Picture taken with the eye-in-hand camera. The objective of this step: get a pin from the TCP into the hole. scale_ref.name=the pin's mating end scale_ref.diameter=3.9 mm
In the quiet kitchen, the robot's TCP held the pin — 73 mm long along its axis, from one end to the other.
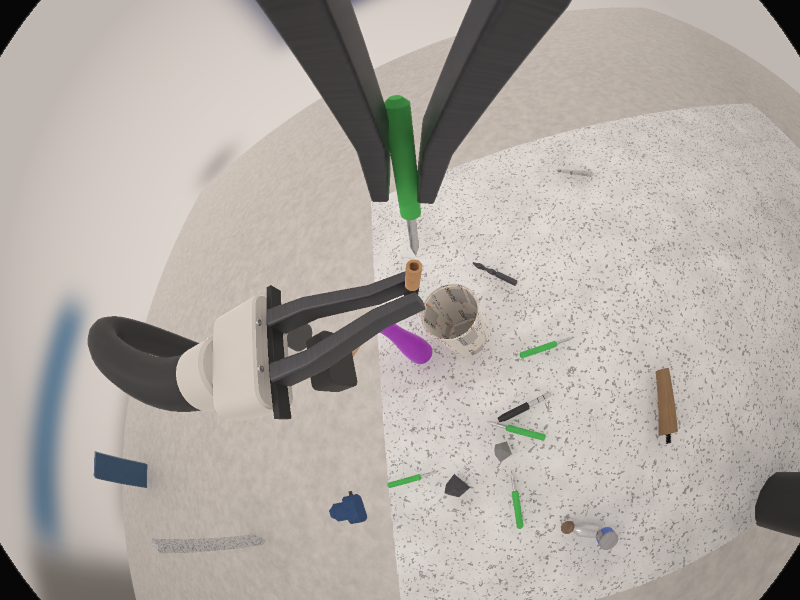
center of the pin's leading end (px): [415, 254]
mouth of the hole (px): [414, 266]
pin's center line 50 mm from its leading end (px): [404, 162]
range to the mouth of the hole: 14.3 cm
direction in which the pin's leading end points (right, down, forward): [0.12, 0.49, 0.86]
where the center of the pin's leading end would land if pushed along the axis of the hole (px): [414, 268]
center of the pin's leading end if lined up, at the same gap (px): [415, 252]
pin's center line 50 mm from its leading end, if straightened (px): [424, 165]
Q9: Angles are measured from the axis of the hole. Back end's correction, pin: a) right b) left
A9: a
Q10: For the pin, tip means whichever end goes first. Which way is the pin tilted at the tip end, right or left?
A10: Right
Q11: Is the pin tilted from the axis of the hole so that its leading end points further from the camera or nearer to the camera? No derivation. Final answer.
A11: nearer
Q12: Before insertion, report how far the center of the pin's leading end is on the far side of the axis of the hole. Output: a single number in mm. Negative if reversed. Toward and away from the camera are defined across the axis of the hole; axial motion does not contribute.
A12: -1.1
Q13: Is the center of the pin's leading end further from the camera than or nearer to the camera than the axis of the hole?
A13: nearer
